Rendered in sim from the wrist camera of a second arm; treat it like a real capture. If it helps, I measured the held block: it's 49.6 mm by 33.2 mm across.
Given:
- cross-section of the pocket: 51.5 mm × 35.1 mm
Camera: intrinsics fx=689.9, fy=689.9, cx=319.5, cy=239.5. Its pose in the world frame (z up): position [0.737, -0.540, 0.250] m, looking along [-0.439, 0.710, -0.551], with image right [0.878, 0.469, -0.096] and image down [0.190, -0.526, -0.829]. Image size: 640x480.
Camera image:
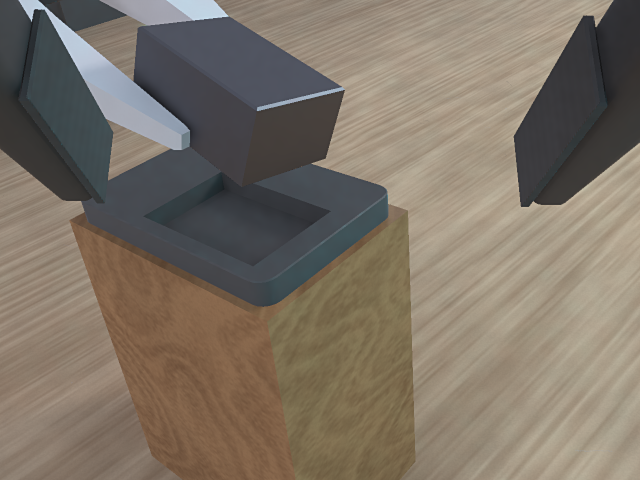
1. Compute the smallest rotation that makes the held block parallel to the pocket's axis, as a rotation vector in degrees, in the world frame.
[6, -18, 0]
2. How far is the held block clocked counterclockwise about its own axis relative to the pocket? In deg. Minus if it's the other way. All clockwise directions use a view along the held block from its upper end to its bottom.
-3
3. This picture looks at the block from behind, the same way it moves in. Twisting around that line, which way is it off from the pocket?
Clockwise.
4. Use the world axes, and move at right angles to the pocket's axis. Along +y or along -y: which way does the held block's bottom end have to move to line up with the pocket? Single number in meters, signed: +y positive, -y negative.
+0.0005
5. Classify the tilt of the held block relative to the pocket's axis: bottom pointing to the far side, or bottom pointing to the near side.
Far side
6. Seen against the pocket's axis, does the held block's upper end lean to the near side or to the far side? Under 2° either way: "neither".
Near side
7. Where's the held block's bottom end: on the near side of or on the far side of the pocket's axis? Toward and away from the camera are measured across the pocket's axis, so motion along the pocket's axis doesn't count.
Near side
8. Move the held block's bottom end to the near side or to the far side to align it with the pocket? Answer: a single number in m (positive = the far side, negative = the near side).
+0.0028
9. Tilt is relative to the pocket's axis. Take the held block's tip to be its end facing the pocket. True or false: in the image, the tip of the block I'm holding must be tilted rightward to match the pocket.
True
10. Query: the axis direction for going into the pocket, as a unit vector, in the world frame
[0.00, 0.00, -1.00]
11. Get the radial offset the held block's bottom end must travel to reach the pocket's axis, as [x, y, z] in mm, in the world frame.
[-3.8, 0.5, 0.0]
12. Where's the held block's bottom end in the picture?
(228, 131)
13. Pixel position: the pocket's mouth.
(235, 213)
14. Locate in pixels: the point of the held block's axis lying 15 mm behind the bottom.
(236, 85)
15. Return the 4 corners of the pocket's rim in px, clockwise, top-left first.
(142, 216), (221, 171), (331, 211), (253, 266)
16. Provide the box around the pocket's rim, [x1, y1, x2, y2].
[142, 171, 331, 266]
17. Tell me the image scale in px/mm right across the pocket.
3.1
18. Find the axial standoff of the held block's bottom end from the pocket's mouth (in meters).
0.0297
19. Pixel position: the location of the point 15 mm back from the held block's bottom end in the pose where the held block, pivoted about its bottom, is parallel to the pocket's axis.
(219, 82)
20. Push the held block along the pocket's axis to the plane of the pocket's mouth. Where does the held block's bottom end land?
(244, 216)
